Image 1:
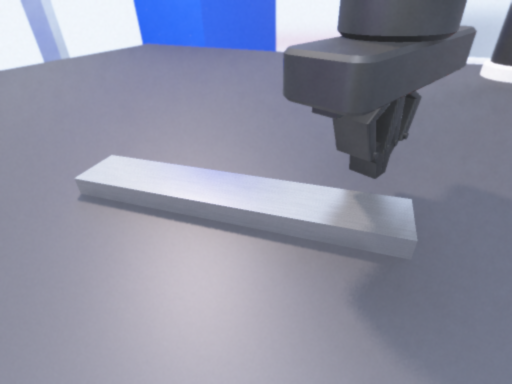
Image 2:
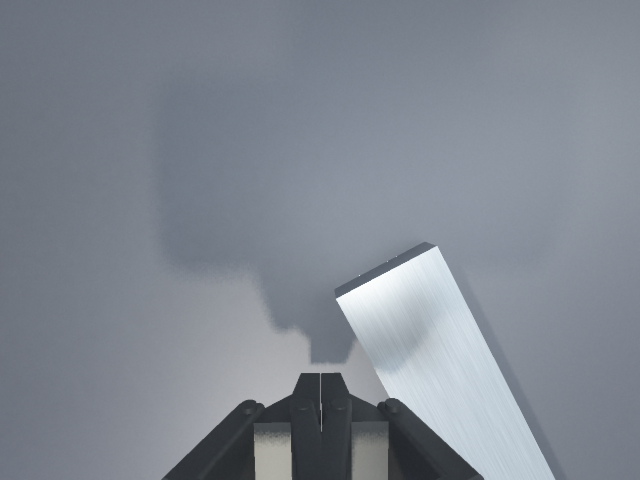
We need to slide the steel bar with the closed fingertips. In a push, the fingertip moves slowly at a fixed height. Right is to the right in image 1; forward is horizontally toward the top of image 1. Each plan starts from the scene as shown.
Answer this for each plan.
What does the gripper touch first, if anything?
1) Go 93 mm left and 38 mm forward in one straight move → Nothing
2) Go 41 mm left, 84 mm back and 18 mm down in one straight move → The steel bar
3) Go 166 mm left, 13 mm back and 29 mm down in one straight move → The steel bar
